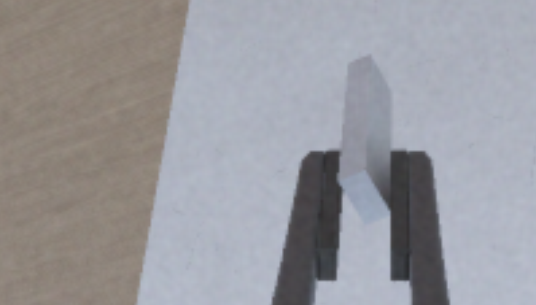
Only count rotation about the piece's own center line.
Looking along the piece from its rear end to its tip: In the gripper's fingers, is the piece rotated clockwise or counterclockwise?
counterclockwise
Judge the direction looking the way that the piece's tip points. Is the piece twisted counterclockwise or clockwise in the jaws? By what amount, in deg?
26° counterclockwise
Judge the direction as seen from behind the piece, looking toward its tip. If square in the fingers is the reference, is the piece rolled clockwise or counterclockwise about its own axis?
counterclockwise
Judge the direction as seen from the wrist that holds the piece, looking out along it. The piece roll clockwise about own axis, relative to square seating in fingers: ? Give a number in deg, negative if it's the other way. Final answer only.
-26
